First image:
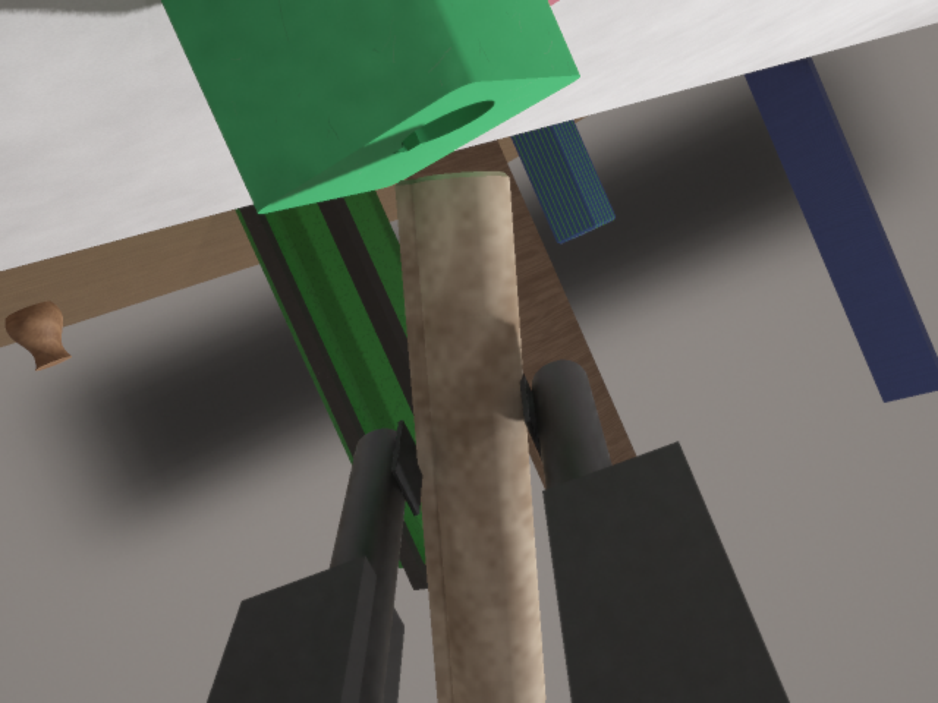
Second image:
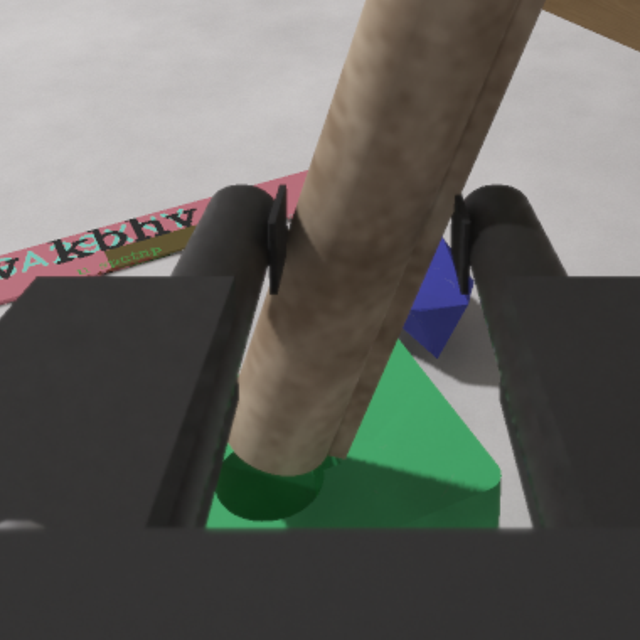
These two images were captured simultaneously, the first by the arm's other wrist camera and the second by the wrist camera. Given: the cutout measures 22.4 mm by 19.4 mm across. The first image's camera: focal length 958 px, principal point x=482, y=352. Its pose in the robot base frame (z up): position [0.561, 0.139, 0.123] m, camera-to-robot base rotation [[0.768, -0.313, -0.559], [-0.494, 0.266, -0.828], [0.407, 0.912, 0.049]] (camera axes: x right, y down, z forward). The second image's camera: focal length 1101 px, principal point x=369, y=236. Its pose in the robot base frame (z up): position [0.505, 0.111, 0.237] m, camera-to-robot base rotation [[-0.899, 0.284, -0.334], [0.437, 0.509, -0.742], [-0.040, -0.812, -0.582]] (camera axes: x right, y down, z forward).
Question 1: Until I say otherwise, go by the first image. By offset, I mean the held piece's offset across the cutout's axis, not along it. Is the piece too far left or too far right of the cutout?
left

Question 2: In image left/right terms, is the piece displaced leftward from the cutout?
Yes

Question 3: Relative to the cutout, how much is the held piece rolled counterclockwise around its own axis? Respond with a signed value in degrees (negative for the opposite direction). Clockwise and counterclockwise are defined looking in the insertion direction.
-26.0

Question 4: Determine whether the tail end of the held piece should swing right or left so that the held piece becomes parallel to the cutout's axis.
right

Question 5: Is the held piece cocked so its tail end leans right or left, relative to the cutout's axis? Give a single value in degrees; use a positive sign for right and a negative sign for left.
-19.9

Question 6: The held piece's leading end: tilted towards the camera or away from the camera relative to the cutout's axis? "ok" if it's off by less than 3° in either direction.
ok

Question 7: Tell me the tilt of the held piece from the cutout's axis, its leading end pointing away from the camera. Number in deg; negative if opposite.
-2.3

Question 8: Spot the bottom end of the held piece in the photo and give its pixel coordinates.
x=460, y=176

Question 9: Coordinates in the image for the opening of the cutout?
x=448, y=123

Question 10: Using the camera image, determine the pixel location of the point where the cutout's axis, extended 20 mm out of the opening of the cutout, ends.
x=491, y=220

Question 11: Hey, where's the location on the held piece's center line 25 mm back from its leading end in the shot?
x=470, y=306

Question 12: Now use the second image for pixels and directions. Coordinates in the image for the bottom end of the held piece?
x=275, y=437

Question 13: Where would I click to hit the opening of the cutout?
x=269, y=478

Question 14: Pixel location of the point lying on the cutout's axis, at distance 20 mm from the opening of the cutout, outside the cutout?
x=258, y=396

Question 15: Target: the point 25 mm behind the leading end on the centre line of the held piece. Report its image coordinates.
x=315, y=330

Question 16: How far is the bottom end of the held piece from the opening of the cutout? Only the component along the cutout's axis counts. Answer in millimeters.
9.8 mm

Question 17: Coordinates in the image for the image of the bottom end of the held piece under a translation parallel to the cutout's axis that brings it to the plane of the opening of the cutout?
x=280, y=476

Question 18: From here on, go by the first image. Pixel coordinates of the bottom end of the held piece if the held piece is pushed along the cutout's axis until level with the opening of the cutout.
x=439, y=128
